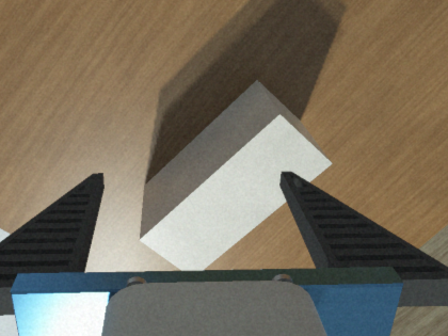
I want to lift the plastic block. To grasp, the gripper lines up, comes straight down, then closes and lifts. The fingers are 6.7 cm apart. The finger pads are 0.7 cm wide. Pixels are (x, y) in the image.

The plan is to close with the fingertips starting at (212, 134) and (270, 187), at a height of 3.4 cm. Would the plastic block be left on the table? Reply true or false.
false
